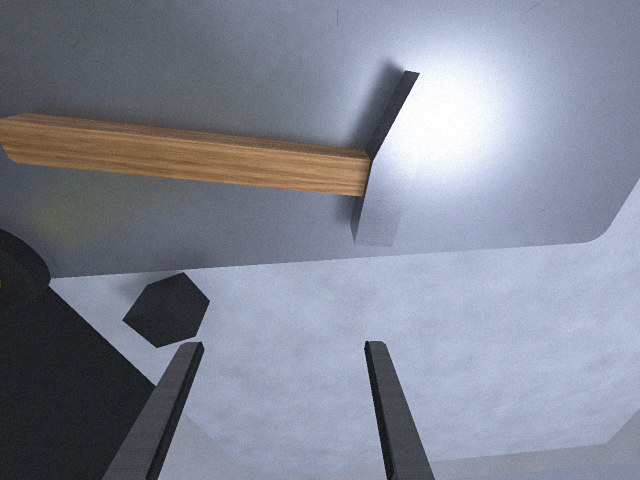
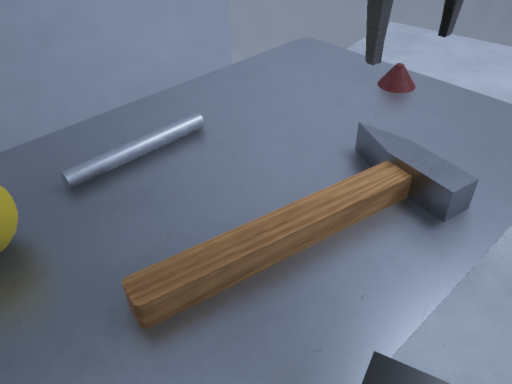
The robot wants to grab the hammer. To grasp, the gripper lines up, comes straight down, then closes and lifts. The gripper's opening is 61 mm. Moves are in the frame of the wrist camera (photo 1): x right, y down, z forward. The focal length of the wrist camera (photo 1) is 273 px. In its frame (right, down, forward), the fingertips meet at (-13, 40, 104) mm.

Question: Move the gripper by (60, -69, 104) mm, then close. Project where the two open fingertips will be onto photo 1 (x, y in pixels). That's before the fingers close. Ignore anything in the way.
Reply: (341, 200) and (420, 201)

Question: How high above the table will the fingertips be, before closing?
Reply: 19 mm

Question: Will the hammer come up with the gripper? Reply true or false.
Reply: true
